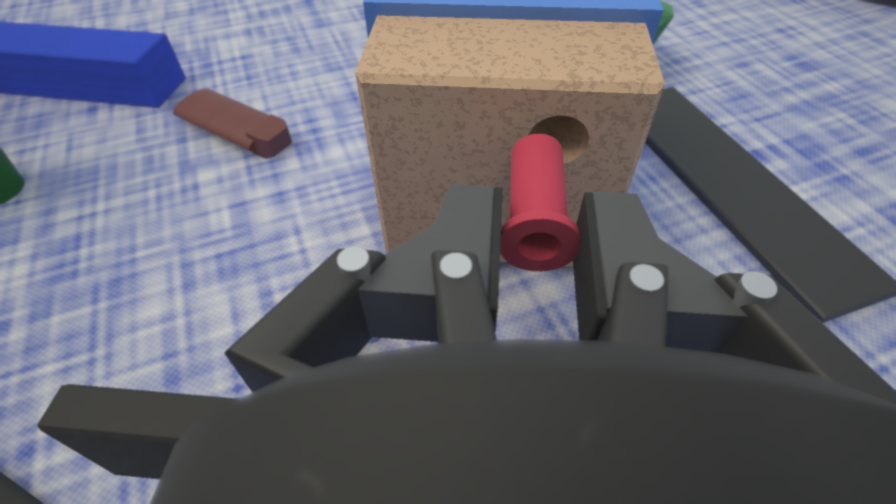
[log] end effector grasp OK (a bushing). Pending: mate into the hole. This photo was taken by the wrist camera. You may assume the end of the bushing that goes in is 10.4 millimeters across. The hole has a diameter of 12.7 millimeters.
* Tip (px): (536, 154)
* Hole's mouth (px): (557, 141)
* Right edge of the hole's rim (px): (588, 138)
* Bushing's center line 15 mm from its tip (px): (538, 206)
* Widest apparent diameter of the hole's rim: 62 px
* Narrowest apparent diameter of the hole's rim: 48 px
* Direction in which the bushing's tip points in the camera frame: [0.09, -0.76, 0.64]
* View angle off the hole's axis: 38 degrees
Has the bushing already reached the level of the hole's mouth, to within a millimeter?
No
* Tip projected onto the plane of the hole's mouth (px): (536, 140)
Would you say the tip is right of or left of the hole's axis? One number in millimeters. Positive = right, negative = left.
-4.3
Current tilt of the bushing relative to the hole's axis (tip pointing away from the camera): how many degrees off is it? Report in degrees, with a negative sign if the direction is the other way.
0
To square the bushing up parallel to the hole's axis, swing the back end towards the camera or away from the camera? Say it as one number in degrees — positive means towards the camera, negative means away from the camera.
0
